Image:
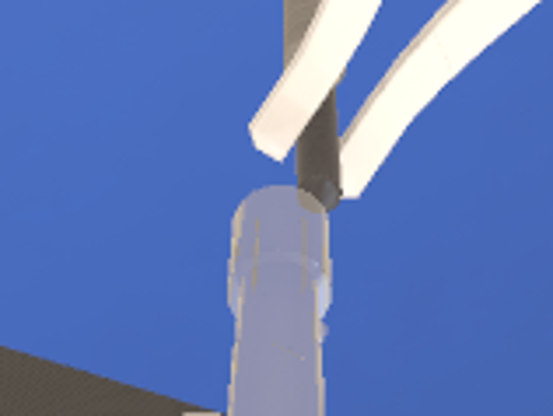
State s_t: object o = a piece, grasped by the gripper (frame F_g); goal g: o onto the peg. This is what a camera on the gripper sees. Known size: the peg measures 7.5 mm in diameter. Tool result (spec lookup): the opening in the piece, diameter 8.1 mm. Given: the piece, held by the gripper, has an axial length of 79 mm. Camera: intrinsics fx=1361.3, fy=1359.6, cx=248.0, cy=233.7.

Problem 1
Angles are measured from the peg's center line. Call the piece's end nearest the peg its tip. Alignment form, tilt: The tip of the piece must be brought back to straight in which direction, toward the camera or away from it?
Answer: The tip must be brought back 2° toward the camera.

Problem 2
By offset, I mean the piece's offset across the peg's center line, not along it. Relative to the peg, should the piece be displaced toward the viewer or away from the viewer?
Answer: Toward the viewer

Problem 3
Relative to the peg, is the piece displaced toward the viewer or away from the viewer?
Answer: Away from the viewer

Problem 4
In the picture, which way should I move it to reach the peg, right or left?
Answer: right

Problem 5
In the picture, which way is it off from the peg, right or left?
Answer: left

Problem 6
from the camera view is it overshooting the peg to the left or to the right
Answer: to the left
